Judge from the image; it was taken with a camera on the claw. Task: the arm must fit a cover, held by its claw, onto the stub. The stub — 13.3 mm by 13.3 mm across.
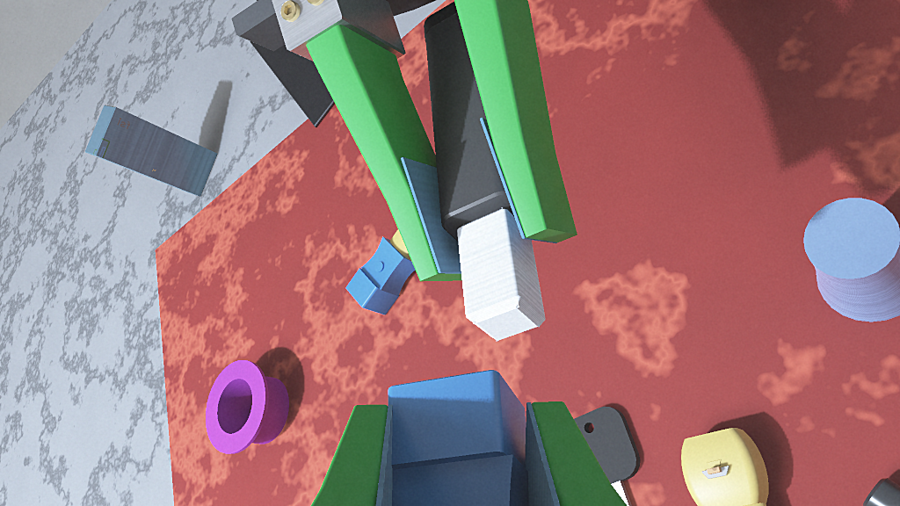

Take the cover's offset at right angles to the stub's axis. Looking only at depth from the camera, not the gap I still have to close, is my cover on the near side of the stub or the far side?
It's on the near side.
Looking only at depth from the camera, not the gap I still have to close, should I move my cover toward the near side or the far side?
Toward the far side.
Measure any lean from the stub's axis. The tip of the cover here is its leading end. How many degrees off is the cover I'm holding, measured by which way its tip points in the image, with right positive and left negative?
3°
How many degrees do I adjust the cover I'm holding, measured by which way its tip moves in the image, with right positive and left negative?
-3°
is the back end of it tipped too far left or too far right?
left
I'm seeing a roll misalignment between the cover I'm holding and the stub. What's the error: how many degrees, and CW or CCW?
13° CW
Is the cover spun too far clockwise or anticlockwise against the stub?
clockwise
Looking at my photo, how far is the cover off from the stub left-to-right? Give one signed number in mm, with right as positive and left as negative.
-10.3 mm
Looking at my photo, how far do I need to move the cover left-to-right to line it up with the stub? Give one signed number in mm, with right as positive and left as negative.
+10.3 mm
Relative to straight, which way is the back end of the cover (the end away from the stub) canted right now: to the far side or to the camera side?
Far side
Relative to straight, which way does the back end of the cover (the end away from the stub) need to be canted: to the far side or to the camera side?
Camera side
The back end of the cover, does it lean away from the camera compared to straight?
Yes
